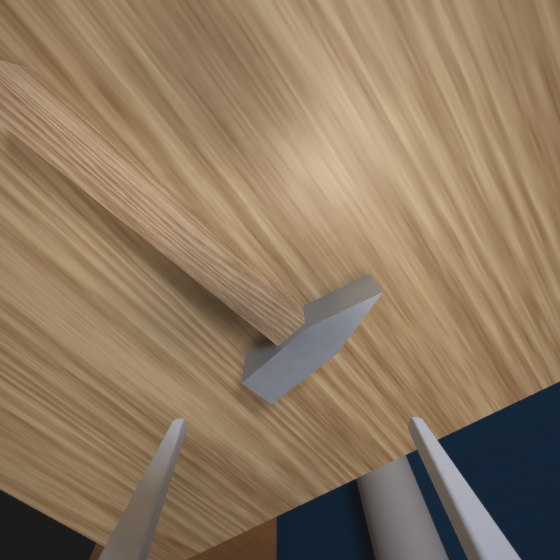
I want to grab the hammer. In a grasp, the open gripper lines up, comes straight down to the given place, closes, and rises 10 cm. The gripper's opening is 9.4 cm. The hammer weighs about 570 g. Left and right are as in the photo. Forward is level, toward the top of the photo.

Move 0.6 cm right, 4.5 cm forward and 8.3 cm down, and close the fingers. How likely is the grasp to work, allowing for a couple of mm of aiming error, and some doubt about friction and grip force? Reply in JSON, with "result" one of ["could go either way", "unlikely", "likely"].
{"result": "unlikely"}
